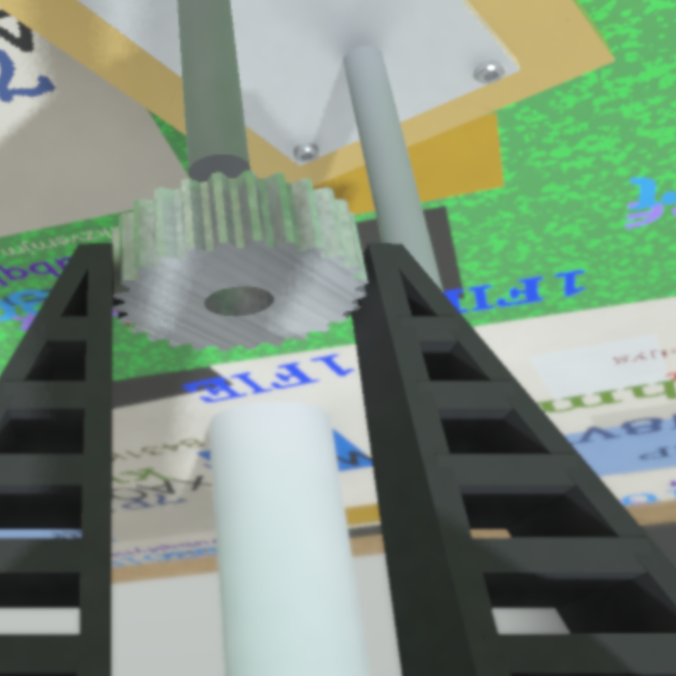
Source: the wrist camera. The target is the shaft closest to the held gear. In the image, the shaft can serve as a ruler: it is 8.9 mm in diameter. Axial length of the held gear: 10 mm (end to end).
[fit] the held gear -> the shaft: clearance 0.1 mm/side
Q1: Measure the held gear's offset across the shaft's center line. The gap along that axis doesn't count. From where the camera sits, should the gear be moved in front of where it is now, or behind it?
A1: in front

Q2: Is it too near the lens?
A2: No

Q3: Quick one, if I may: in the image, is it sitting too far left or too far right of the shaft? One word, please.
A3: right
